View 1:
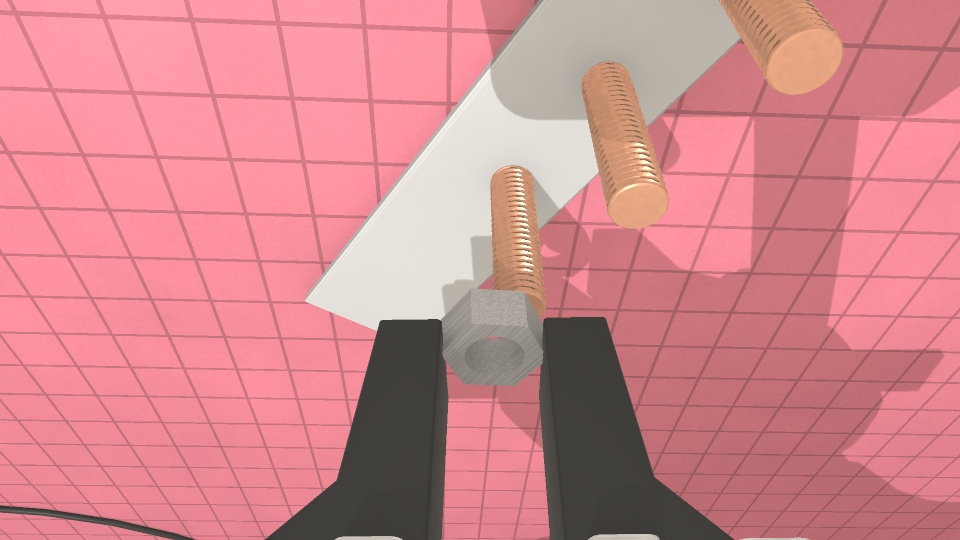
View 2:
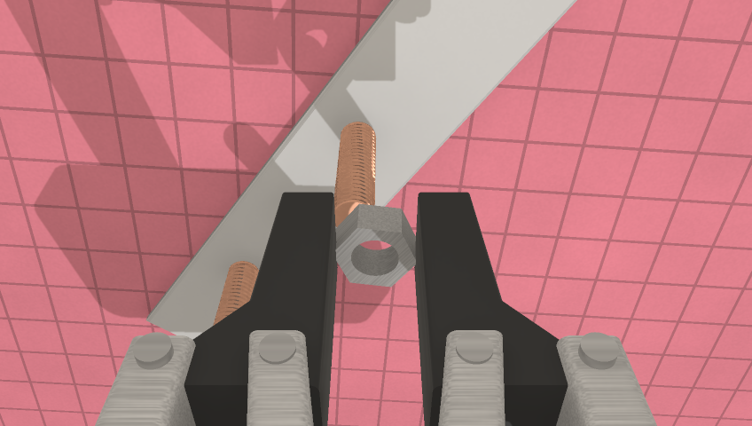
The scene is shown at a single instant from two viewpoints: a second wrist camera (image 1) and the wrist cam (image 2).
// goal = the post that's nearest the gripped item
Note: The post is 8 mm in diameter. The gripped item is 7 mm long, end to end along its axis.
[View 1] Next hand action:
Swing the gripped item's tail end 3.2 degrees away from the camera, pivoting on its leading end. Move the gripped item 4.1 mm right and 1.3 mm away from the camera. Then push it straight on.
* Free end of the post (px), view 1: (520, 309)
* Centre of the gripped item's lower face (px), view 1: (492, 320)
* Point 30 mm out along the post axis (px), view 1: (533, 505)
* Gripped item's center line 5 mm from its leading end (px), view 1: (493, 346)
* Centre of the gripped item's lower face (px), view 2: (376, 232)
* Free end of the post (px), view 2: (353, 218)
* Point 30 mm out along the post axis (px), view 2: (345, 339)
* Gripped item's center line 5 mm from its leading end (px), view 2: (375, 251)
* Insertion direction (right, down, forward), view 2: [0.01, -0.58, 0.81]
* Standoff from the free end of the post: 2.8 mm
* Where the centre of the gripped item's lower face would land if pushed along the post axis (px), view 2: (376, 223)
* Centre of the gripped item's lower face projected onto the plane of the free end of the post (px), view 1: (492, 305)
